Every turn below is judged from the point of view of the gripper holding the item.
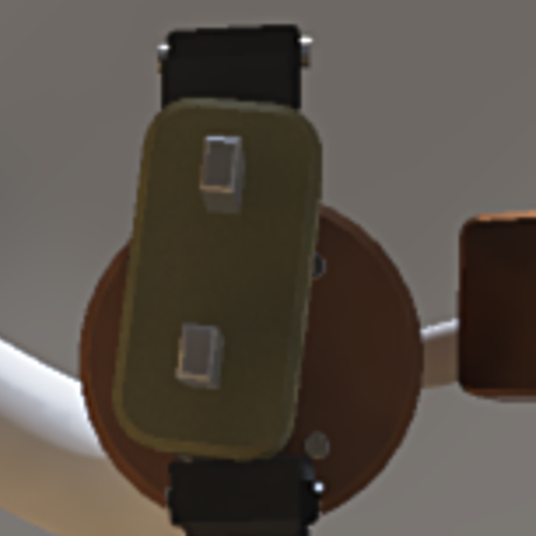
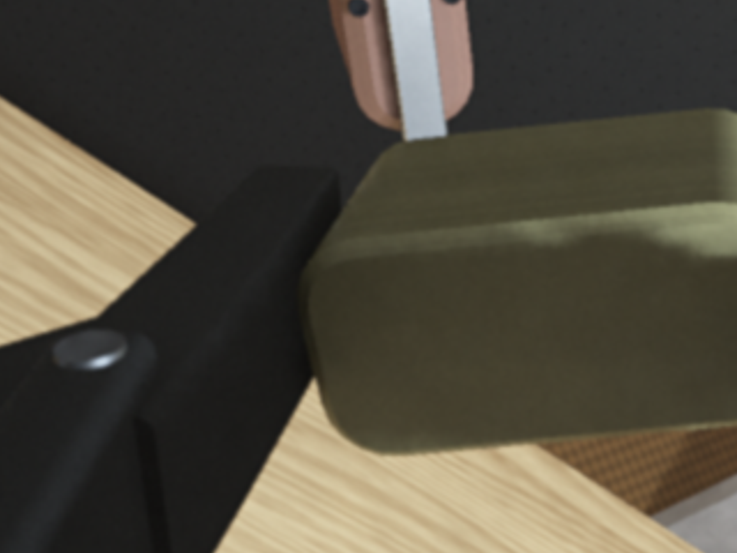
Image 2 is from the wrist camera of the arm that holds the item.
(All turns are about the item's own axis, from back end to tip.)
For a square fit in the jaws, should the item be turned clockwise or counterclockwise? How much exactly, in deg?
Clockwise, 8°
